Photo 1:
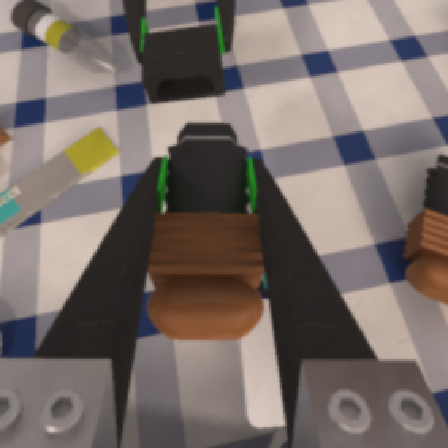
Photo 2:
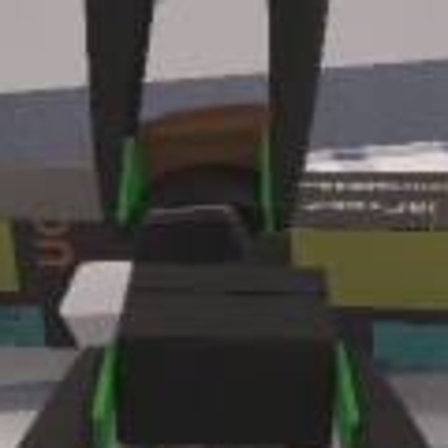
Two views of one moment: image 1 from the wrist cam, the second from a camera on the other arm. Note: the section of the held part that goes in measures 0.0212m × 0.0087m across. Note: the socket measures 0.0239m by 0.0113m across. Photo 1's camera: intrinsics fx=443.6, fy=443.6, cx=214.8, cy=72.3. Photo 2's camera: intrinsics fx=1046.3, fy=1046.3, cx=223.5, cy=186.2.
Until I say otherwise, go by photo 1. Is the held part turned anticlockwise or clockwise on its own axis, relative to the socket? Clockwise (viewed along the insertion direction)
clockwise

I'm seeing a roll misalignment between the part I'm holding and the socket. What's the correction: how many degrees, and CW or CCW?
7° CCW

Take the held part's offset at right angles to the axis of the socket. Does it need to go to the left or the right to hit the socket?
left

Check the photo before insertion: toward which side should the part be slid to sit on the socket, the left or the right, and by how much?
The left, 7.5 mm

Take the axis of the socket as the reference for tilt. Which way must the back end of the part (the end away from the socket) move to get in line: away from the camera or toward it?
Toward it

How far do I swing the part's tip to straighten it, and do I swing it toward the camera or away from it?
4°, away from the camera

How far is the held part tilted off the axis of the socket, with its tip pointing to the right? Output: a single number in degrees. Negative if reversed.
5

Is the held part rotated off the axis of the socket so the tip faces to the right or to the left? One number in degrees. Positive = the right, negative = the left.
5

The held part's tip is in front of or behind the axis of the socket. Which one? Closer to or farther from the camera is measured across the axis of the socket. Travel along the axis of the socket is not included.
in front

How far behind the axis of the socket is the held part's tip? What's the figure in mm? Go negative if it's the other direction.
-3.6
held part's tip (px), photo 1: (207,128)
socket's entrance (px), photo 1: (184,86)
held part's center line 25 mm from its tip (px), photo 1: (206,198)
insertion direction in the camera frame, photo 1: [-0.08, -0.77, 0.64]
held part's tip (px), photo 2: (185,242)
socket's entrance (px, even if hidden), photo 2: (227,316)
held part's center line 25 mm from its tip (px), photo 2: (203,199)
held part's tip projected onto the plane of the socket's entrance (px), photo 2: (178,299)
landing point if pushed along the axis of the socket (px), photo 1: (204,79)
